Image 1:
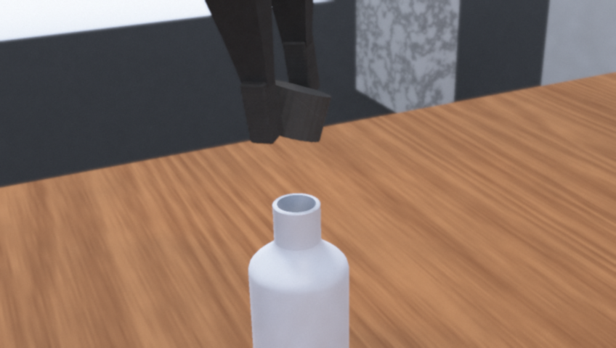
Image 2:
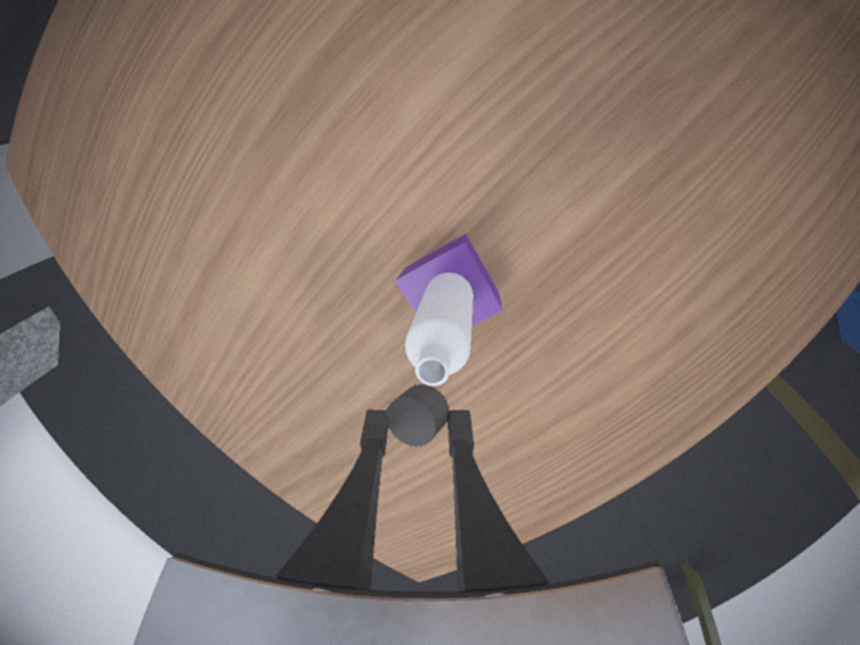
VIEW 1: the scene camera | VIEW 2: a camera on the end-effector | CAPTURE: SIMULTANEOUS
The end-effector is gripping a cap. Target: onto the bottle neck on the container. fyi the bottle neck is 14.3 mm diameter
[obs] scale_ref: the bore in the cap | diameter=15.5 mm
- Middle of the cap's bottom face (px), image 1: (287, 132)
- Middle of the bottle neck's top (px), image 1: (296, 203)
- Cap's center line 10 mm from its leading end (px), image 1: (295, 98)
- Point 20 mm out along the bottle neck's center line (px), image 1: (294, 141)
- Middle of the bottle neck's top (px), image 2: (432, 371)
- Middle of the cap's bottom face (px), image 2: (425, 407)
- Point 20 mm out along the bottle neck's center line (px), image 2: (425, 399)
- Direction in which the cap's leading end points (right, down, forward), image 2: [0.41, -0.20, 0.89]
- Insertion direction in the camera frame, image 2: [0.12, -0.40, 0.91]
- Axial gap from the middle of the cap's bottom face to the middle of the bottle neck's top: 23 mm
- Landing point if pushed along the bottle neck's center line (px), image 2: (432, 376)
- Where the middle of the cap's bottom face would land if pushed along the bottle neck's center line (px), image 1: (289, 202)
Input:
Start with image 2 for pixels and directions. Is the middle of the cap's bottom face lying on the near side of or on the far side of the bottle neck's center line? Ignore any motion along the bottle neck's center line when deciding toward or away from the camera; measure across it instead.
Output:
Far side
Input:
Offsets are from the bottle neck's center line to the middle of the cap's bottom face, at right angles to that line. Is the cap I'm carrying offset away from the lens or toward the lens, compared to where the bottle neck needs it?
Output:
It's offset away from the lens.
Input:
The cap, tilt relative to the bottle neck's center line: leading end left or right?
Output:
Right
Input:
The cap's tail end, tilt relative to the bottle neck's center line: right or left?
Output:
Left
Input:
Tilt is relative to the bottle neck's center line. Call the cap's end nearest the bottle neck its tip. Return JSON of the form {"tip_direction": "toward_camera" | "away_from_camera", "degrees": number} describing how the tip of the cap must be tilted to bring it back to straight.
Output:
{"tip_direction": "toward_camera", "degrees": 7}
